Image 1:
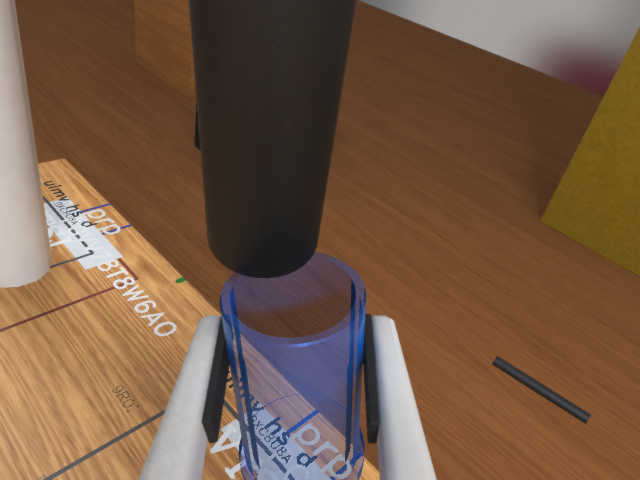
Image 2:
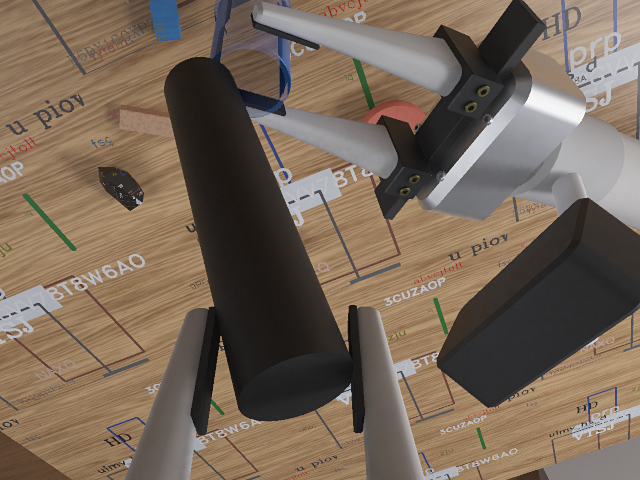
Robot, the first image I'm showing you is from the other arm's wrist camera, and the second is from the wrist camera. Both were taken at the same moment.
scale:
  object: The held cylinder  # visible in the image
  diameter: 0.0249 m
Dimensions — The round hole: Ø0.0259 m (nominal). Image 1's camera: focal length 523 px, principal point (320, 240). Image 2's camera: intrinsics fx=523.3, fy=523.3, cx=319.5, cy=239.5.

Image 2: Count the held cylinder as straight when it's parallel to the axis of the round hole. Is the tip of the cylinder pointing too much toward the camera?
No
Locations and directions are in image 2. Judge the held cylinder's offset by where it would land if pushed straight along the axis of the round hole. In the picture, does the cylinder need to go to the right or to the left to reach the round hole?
It needs to go to the right.
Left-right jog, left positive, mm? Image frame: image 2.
-16.5 mm
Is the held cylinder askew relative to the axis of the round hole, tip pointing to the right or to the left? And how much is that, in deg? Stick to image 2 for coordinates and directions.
14° left
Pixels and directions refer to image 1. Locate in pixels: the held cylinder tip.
(263, 234)
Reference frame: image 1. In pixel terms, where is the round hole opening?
(293, 292)
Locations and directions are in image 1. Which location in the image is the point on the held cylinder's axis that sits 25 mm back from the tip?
(267, 146)
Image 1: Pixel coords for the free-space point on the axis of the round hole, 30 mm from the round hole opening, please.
(285, 159)
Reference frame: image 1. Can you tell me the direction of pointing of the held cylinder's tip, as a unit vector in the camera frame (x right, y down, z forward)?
[-0.11, 0.66, 0.74]
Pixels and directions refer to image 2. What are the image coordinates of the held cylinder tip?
(200, 90)
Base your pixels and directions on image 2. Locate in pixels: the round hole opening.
(249, 83)
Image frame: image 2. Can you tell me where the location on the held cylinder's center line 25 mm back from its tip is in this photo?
(213, 129)
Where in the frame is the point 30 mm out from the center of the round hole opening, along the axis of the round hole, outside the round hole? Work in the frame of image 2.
(245, 132)
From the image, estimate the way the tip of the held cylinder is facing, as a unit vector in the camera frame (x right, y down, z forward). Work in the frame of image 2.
[-0.31, -0.69, 0.65]
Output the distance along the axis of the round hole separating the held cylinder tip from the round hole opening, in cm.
0.39
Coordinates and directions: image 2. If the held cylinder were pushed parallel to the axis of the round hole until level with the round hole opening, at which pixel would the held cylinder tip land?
(201, 84)
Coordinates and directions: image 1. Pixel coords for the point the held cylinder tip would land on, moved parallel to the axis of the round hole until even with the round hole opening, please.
(264, 248)
